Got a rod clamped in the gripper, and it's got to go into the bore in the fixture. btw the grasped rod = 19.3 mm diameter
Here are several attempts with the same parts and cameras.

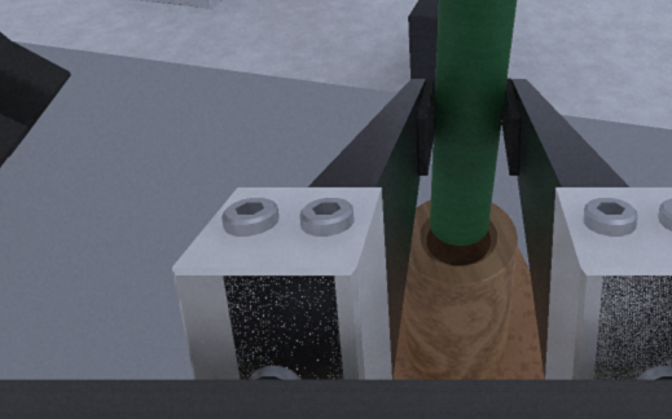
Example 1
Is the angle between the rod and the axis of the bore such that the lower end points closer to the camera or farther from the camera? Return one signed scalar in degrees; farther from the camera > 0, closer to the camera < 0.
0
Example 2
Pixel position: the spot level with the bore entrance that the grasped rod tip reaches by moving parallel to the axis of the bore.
[459, 230]

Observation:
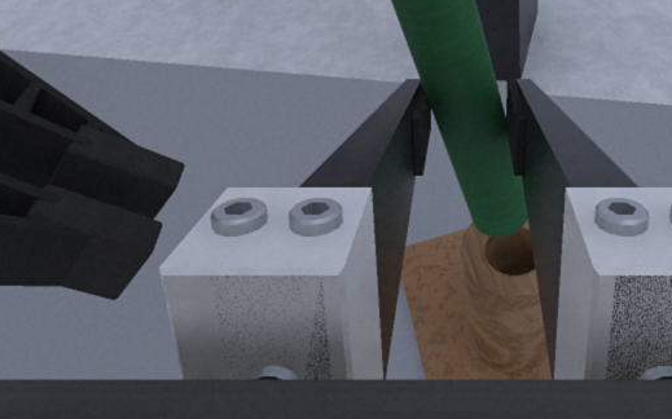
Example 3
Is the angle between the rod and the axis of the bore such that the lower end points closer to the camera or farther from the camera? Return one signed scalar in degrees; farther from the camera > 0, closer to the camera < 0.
0
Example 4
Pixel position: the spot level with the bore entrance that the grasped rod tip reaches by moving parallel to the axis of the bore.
[503, 254]

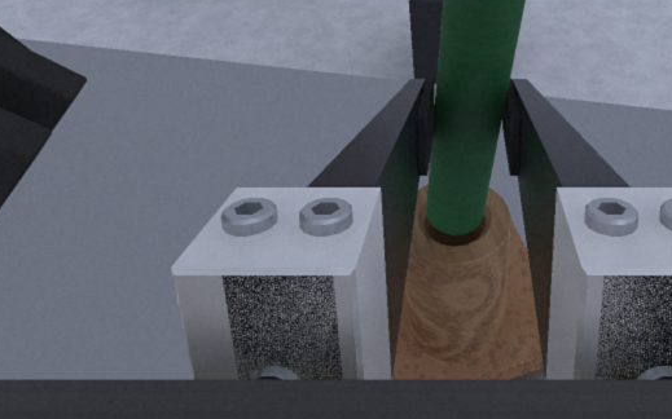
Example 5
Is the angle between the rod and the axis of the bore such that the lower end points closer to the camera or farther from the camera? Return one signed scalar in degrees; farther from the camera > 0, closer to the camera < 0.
6
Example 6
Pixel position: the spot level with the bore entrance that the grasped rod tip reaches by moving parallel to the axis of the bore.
[455, 223]
